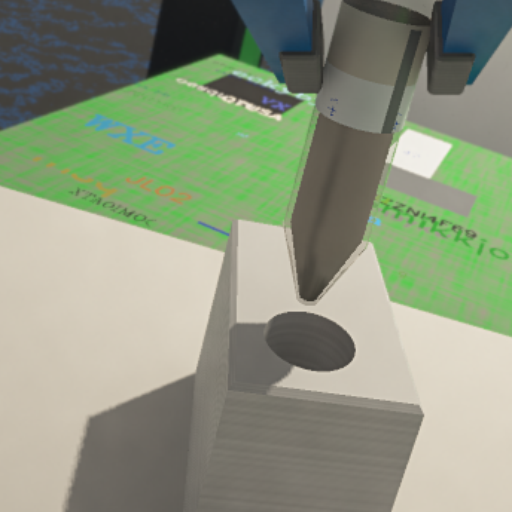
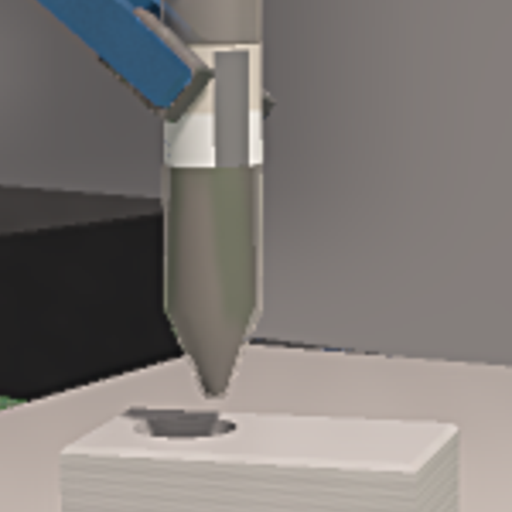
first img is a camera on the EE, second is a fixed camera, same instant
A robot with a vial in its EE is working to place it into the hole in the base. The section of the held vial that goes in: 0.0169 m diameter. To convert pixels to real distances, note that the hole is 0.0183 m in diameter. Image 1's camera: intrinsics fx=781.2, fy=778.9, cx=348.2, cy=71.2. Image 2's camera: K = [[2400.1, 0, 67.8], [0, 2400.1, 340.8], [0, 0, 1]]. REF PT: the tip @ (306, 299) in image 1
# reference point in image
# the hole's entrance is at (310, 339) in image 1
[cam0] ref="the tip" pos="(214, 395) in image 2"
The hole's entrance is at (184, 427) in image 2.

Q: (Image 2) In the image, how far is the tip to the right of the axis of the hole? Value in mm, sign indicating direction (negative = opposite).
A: 5.3
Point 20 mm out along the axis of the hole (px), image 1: (335, 250)
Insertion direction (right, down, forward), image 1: [-0.25, 0.93, 0.27]
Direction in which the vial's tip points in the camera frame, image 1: [-0.25, 0.93, 0.27]
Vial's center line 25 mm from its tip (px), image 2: (213, 251)
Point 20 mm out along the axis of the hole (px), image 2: (183, 313)
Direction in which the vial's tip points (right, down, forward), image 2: [0.02, 0.99, 0.16]
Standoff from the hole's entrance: 5.5 mm
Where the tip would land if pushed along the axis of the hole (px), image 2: (215, 426)
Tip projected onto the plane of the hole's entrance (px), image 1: (300, 323)
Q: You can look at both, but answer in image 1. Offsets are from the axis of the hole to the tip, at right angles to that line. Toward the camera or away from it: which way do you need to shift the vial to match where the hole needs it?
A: Toward
